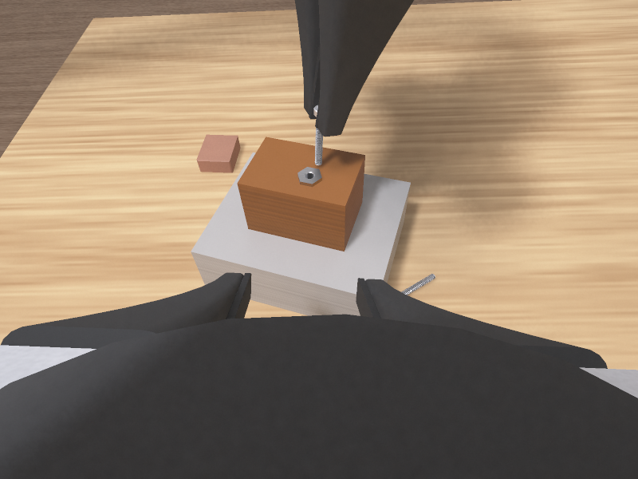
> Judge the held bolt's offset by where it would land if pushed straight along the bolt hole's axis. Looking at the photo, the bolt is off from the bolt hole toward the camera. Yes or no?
No
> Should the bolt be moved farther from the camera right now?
No
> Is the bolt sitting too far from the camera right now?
Yes
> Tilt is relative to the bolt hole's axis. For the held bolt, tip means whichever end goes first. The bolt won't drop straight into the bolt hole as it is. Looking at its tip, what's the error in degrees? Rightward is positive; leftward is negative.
-4°
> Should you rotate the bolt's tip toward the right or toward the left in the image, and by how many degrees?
Toward the right, 4°
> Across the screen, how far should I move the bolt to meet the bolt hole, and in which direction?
4 mm to the left
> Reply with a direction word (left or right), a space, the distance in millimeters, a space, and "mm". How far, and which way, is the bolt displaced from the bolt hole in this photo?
right 4 mm
